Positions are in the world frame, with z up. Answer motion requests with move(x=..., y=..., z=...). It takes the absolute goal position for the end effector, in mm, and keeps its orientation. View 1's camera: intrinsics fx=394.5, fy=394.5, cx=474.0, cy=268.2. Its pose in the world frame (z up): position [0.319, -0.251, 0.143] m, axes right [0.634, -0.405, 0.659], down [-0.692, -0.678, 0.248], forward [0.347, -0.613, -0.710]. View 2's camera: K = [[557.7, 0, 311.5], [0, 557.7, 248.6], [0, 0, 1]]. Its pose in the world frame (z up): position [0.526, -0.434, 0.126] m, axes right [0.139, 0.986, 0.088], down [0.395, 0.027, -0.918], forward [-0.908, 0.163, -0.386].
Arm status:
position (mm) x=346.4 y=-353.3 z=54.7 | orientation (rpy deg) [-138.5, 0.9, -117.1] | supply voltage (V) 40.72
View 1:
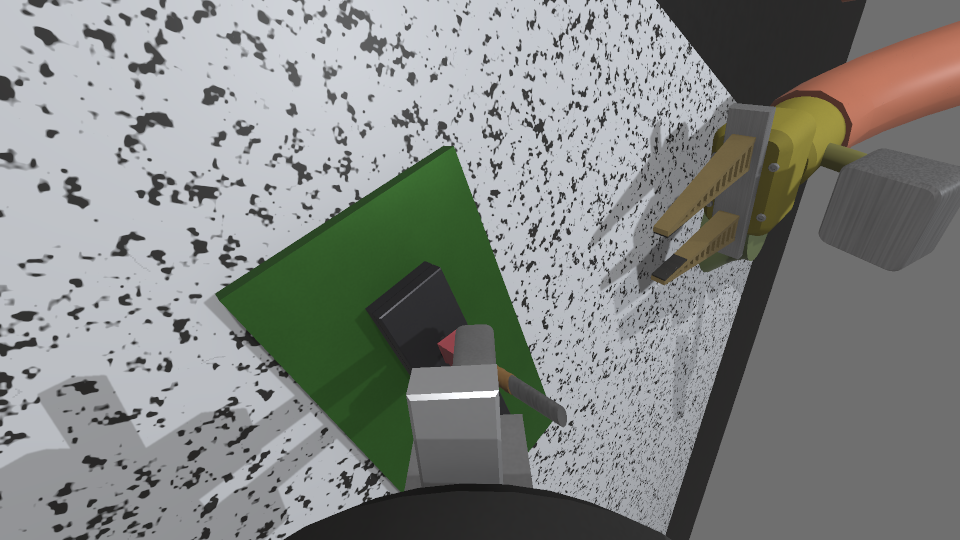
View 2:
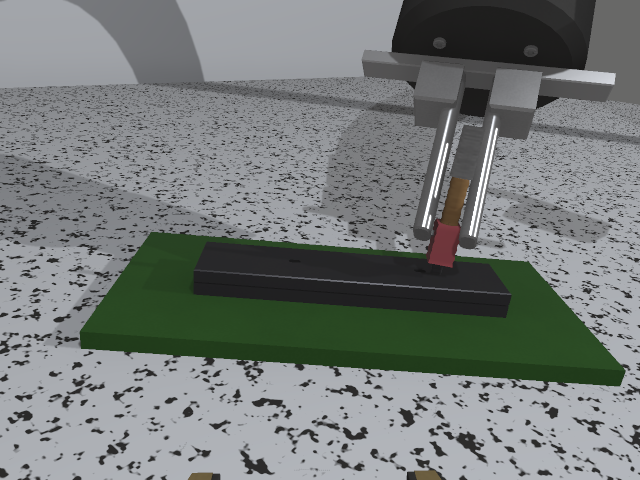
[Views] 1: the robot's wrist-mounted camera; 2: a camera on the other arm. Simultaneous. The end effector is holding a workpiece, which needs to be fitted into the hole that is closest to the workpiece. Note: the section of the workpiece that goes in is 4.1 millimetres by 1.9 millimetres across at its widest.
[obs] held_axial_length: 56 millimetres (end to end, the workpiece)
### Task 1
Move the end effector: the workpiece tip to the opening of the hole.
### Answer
move(x=343.7, y=-358.5, z=54.4)
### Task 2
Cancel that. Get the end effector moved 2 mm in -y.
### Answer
move(x=346.4, y=-355.3, z=54.7)
